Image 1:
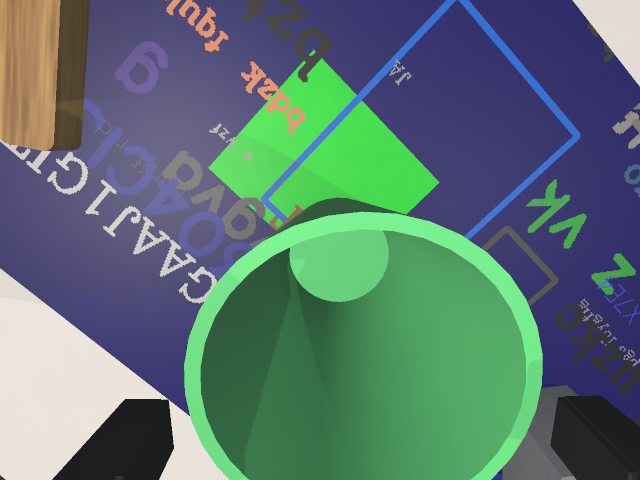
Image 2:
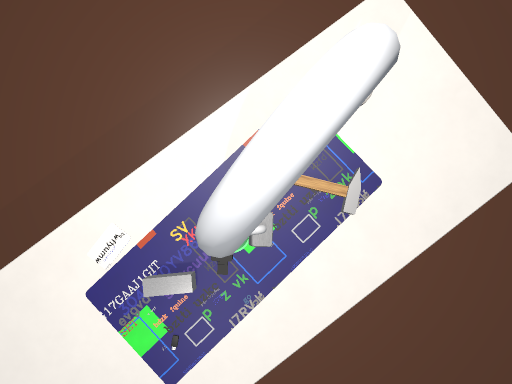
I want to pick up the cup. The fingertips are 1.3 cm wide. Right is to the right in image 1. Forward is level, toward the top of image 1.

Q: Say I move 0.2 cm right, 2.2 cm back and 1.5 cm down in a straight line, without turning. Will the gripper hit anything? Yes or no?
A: No
